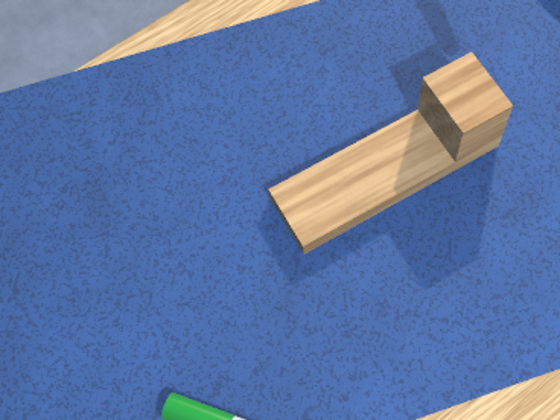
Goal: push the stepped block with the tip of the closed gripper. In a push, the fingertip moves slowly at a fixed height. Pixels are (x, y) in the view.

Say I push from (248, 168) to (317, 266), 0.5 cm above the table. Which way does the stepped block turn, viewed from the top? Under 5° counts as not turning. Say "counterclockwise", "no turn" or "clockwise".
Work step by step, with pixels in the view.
In the view, it goes mostly down.
The center of mass is at (417, 143). Projected to the push's height, it's at (415, 152).
The push's line passes left of the center of mass.
Pushing down, left of the center of mass, turns it counterclockwise.
Answer: counterclockwise
